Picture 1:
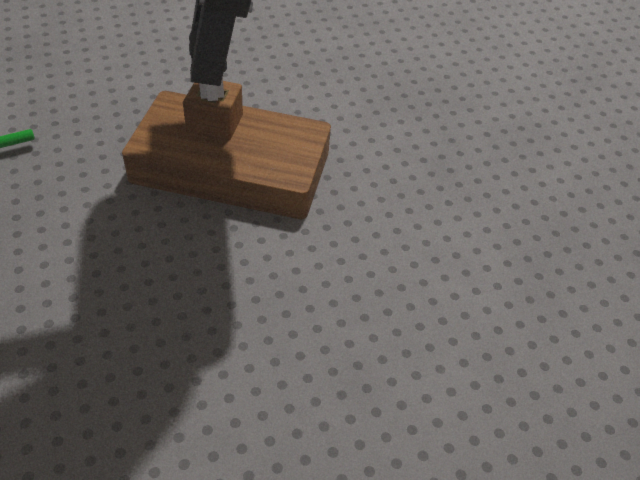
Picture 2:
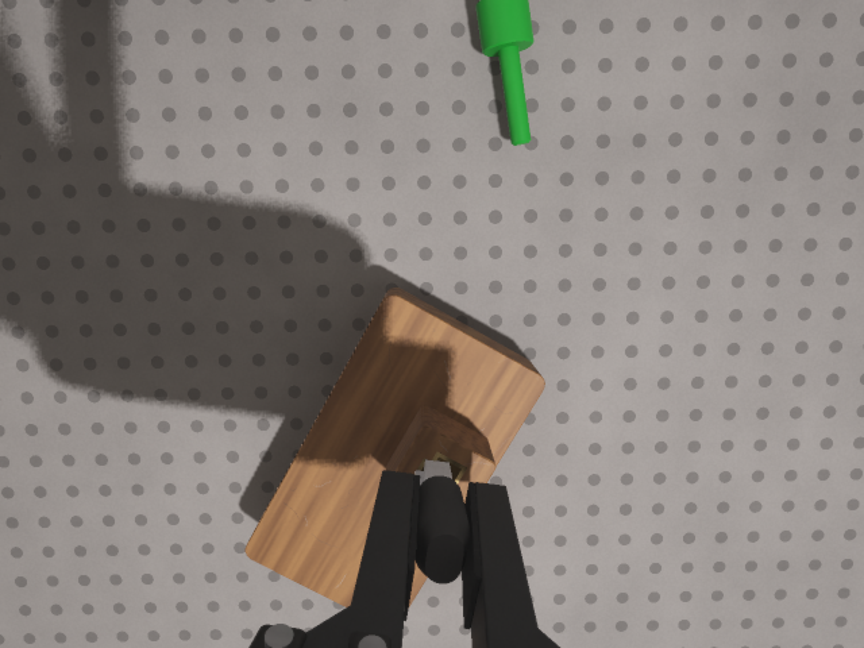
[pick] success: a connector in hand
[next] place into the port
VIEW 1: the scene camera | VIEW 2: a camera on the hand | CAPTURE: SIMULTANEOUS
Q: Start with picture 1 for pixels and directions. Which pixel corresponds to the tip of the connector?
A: (212, 94)
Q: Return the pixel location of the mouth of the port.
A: (212, 93)
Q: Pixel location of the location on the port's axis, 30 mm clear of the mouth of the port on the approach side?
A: (208, 41)
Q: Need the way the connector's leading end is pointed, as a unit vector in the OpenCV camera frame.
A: [-0.04, 0.67, 0.74]
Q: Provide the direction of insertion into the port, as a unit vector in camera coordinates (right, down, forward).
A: [-0.06, 0.65, 0.76]
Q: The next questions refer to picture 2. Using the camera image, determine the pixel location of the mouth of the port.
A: (439, 481)
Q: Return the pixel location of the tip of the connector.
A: (434, 480)
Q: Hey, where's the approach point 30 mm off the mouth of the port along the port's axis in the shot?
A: (443, 539)
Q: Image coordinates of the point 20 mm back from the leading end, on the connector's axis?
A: (438, 515)
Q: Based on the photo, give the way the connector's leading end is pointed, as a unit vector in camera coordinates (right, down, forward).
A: [-0.03, -0.16, 0.99]
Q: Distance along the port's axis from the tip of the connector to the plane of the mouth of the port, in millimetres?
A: 0 mm
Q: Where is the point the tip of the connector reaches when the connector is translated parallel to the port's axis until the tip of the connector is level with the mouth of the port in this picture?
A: (434, 480)
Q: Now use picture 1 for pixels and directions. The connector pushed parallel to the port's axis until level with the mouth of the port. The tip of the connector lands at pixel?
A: (212, 95)
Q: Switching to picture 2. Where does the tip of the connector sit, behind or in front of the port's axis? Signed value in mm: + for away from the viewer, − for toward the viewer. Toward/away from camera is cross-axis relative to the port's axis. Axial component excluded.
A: 0
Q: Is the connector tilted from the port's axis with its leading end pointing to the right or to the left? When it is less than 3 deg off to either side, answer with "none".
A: none
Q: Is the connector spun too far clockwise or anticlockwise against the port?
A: anticlockwise
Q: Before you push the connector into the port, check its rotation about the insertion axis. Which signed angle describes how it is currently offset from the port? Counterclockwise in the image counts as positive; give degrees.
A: +22°
